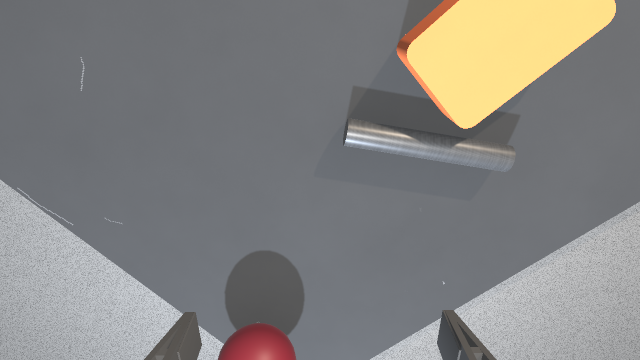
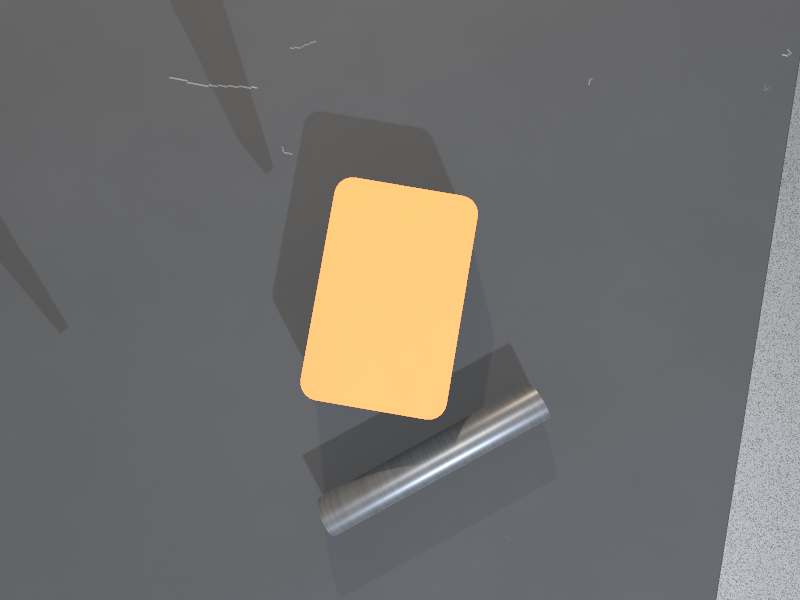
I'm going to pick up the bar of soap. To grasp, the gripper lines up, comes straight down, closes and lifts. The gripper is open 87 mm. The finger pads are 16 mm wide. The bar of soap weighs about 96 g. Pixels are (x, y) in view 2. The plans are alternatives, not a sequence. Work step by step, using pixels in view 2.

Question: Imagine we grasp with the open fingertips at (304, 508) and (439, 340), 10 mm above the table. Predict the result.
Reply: Way in: a finger hits the bar of soap at (427, 327).
Answer: A finger hits the bar of soap on the way in.

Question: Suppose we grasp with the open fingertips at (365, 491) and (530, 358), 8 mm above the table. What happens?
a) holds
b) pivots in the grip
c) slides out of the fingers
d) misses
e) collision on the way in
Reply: Way in: a finger hits the rod at (366, 501).
Answer: e

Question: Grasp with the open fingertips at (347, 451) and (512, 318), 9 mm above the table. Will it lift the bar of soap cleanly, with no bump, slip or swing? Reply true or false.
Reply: Way in: clear.
The fingers overlap it by 17 mm from their tips.
They meet a corner or a slope.
That's too steep for friction to hold.
Answer: false

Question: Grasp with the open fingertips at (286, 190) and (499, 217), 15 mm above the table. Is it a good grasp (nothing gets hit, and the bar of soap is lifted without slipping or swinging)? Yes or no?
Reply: Way in: clear.
The fingers overlap it by 10 mm from their tips.
Width at the pads: 55 mm
Once gripped, the pads press on it head-on.
Weight: about 96 g
Center of mass: (390, 298), 39 mm horizontally from the middle of where it's gripped
The pads can hold that.
Answer: Yes

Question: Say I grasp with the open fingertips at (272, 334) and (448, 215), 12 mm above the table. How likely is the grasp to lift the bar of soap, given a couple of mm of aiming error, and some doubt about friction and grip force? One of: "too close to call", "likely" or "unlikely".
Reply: Way in: a finger hits the bar of soap at (441, 192).
Answer: unlikely

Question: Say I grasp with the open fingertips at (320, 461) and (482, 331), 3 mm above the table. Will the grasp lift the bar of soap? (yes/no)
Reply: Way in: clear.
The fingers overlap it by 22 mm from their tips.
They meet a corner or a slope.
That's too steep for friction to hold.
Answer: no
